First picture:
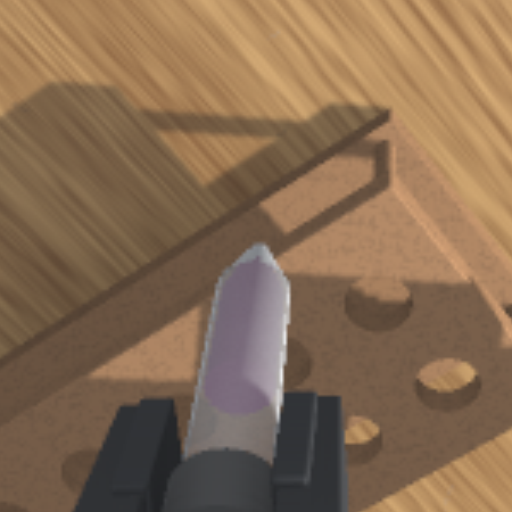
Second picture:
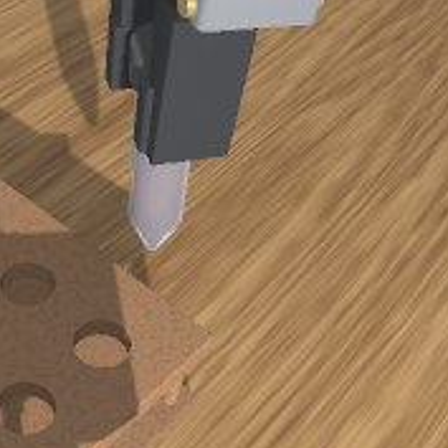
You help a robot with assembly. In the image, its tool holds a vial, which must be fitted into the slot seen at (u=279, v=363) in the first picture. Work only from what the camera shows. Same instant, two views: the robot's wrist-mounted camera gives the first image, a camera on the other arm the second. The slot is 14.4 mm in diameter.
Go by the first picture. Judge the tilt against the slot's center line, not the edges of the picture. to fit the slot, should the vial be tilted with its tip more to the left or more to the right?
right
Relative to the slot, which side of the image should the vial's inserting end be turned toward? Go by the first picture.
Right
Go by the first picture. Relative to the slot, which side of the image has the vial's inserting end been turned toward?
Left
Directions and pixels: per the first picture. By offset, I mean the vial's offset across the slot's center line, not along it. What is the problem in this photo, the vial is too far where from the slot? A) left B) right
A
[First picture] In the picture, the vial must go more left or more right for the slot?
More right
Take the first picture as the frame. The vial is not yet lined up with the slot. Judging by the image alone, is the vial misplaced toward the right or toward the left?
Toward the left
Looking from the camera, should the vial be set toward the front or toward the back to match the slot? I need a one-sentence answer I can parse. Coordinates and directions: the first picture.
It should be set toward the back.
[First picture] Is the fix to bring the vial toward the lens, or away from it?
Away from the lens, 32 mm.
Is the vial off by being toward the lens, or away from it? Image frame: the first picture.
Toward the lens, 32 mm.
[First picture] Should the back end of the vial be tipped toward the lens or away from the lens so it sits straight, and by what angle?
Toward the lens, 2°
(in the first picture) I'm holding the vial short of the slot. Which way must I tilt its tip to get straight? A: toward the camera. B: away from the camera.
B
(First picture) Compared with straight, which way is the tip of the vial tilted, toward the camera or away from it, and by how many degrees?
Toward the camera, 2°
